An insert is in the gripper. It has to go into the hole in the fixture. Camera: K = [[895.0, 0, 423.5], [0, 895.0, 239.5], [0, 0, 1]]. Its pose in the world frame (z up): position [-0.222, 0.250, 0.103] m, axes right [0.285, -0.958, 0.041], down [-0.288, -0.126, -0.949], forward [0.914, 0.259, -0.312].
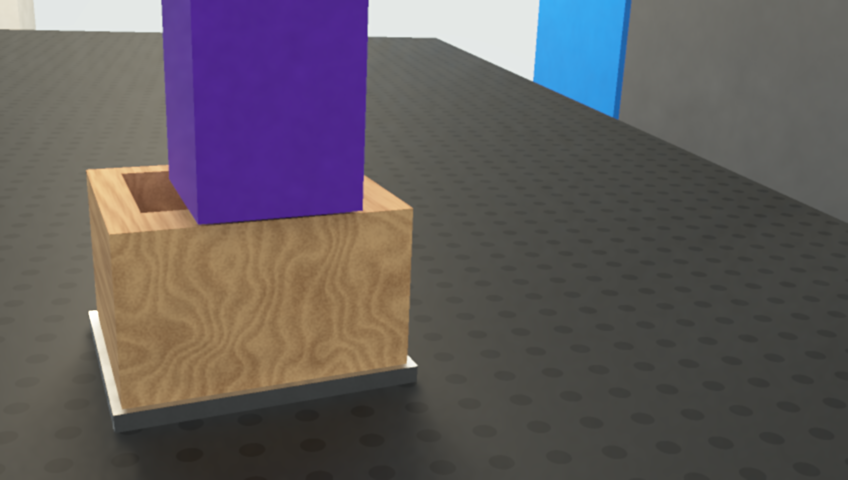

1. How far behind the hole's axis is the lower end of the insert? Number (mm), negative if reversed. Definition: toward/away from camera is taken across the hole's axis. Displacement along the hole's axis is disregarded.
-13.6
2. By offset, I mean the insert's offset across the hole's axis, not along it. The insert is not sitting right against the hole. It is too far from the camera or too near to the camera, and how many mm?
Too near to the camera, by 13.6 mm.
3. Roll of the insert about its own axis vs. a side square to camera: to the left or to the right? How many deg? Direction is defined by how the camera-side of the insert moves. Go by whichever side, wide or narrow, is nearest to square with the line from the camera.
Right, 14°
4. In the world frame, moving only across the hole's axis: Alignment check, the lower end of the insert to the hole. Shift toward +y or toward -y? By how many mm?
+y, 17.6 mm
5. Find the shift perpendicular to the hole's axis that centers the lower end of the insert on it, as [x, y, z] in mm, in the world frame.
[6.0, 17.6, 0.0]
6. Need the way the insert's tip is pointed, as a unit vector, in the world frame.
[0.01, 0.01, -1.00]
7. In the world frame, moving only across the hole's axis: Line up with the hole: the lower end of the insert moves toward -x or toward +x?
+x
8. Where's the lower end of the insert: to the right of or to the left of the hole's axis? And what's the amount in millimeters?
Right, 12.6 mm
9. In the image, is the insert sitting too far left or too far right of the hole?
Right
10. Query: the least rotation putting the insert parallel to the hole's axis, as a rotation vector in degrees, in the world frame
[-1, 1, 0]
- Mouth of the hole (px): (208, 186)
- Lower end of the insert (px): (262, 194)
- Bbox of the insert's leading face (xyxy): [169, 169, 362, 224]
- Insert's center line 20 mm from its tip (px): (261, 109)
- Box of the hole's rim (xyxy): [121, 165, 302, 213]
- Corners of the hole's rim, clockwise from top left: (121, 173), (262, 165), (302, 200), (140, 213)
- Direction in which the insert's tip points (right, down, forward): [-0.05, 0.94, 0.33]
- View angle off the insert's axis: 74°
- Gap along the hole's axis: 1.6 mm
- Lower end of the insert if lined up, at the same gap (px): (208, 180)
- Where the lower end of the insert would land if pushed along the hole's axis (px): (262, 200)
